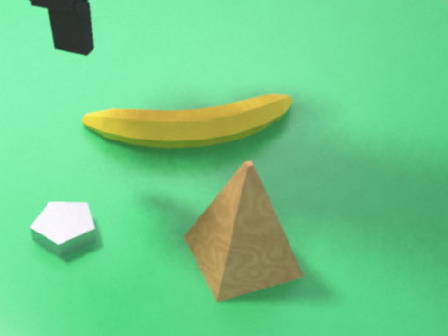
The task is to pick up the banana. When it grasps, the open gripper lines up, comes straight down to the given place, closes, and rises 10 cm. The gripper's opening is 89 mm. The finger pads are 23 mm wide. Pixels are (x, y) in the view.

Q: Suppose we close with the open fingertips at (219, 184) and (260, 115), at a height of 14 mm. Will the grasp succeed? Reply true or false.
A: false
